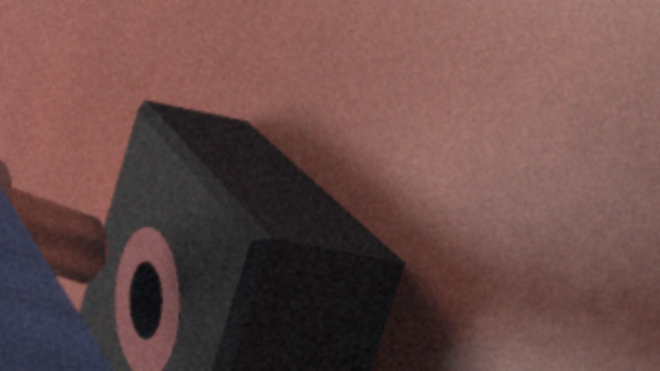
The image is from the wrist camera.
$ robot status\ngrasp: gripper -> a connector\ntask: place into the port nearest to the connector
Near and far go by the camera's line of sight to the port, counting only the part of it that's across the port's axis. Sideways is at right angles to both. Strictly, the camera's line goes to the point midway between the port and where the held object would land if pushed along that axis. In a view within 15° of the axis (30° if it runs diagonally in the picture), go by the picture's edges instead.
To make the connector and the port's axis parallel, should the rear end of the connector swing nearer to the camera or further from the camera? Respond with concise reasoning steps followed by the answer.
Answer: If it were straight, the connector would be seen about 65° from end-on
It's seen about 58° from end-on
Its rear end leans 65 - 58 = 7° nearer to the camera, so its tip points further from the camera
Final answer: Further
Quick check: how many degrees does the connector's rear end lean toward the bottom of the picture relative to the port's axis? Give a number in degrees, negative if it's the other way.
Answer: -7
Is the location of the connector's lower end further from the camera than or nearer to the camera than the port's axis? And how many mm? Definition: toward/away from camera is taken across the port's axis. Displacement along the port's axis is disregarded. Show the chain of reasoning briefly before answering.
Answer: Tip at x=95, y=252, port at x=145, y=299
Gap along the axis ≈ 5.5 mm
Pushed straight in, it lands at x=154, y=262
Its miss has a component of 7.1 px nearer to the camera
Scale that way ≈ 5.59 px/mm
Offset = 7.1 / 5.59 = 1.3 mm
Final answer: 1.3 mm nearer
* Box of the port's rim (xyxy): [129, 261, 163, 339]
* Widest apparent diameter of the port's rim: 79 px
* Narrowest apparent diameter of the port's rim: 33 px
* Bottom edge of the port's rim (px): x=144, y=339
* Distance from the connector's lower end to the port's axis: 3.3 mm
